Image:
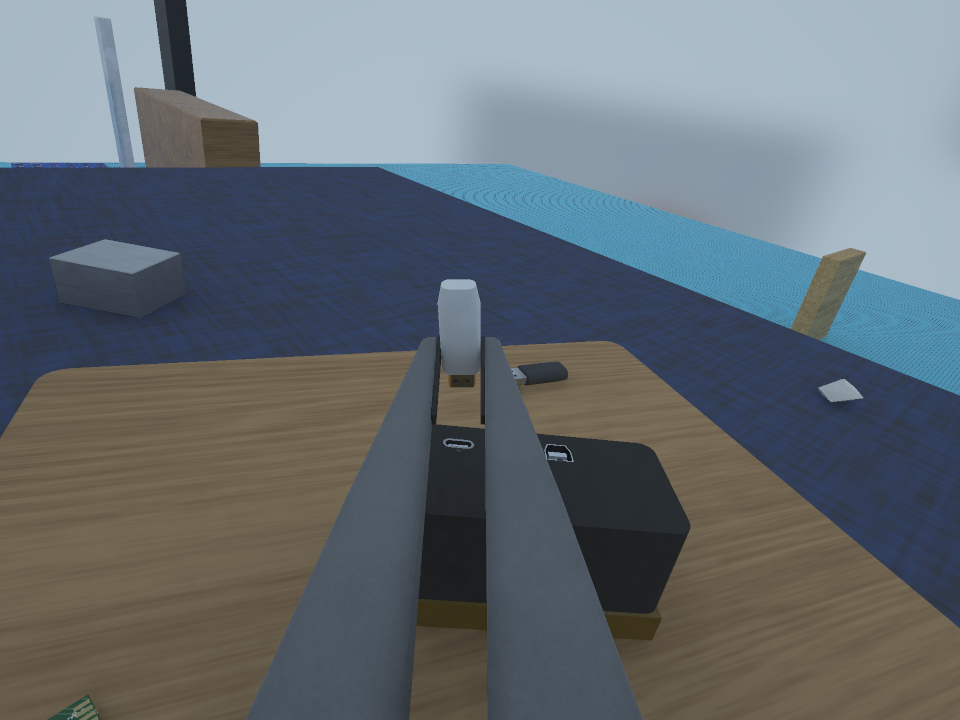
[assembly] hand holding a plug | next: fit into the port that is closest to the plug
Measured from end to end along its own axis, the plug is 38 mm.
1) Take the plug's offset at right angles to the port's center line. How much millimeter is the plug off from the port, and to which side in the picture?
1.5 mm to the left

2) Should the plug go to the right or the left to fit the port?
It should go to the right.

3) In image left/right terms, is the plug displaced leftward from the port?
Yes

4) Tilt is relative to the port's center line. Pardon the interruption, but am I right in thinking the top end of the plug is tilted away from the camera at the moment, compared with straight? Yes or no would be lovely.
No

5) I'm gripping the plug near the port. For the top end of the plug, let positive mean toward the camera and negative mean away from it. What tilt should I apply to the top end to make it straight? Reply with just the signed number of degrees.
-16

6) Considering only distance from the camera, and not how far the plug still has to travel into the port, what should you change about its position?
Move it farther from the camera

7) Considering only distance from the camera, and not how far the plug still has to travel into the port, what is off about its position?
It is too close to the camera

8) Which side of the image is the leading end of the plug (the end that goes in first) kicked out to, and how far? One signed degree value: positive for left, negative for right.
-7°

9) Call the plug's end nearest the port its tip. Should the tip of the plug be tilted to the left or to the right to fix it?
The tip should be tilted to the left.

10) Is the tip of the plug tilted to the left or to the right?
The tip is tilted to the right.
